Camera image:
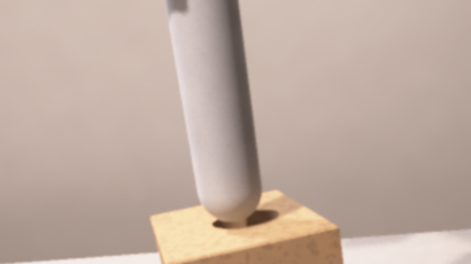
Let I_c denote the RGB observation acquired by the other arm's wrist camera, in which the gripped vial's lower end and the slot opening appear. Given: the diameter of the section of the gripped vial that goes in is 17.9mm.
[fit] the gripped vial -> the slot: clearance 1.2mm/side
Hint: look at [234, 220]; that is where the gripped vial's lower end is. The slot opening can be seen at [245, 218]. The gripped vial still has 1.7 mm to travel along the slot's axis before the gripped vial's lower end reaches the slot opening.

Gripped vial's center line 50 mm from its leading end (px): [206, 27]
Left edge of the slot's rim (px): [211, 224]

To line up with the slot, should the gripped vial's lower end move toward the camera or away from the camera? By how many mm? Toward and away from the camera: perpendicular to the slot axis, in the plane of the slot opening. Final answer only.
Away, 6.7 mm

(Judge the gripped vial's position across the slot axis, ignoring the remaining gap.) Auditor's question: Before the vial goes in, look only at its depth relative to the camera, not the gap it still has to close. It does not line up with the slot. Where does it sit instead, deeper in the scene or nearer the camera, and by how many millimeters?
Nearer the camera, 6.7 mm
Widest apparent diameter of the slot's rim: 69 px
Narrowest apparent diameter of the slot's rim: 16 px

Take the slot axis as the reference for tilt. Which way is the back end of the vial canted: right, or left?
It's canted right.

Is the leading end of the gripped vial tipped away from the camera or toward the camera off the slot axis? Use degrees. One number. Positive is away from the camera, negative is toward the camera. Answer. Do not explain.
1
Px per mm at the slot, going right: 3.4
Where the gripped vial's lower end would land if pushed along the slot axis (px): [235, 226]
